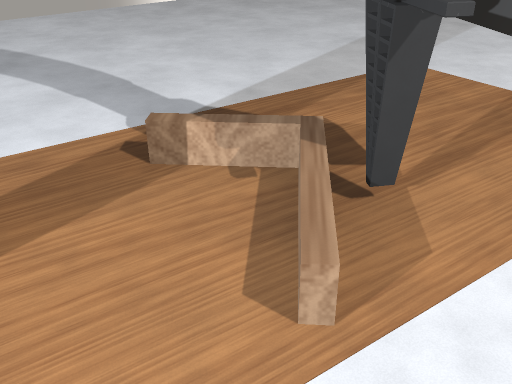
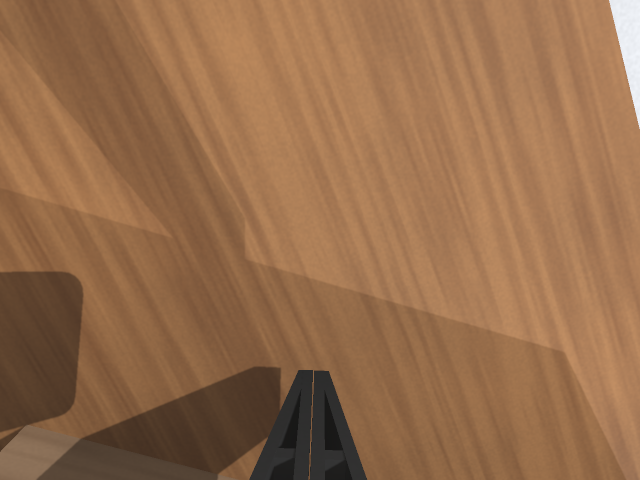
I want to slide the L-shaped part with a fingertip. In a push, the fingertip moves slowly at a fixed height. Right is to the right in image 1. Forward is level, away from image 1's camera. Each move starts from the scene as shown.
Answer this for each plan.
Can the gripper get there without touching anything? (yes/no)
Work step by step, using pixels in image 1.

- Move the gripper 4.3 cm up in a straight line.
Path of the gripper's tip: [380, 183] to [389, 113]
Height above the table: 1.2 cm to 5.5 cm
Nothing is in the way.
Answer: yes

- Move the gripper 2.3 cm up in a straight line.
Path of the gripper's tip: [380, 183] to [384, 146]
Height above the table: 1.2 cm to 3.6 cm
Nothing is in the way.
Answer: yes

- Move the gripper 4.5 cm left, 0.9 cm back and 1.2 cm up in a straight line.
Path of the gripper's tip: [380, 183] to [304, 173]
Height above the table: 1.2 cm to 2.4 cm
After 2.5 cm, a finger hits the L-shaped part at [326, 155].
Answer: no

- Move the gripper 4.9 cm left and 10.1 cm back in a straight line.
Path of the gripper's tip: [380, 183] to [313, 298]
Height above the table: 1.2 cm to 1.2 cm
After 6.1 cm, a finger hits the L-shaped part at [332, 198].
Answer: no

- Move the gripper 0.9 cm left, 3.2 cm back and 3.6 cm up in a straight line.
Path of the gripper's tip: [380, 183] to [383, 149]
Height above the table: 1.2 cm to 4.8 cm
Nothing is in the way.
Answer: yes
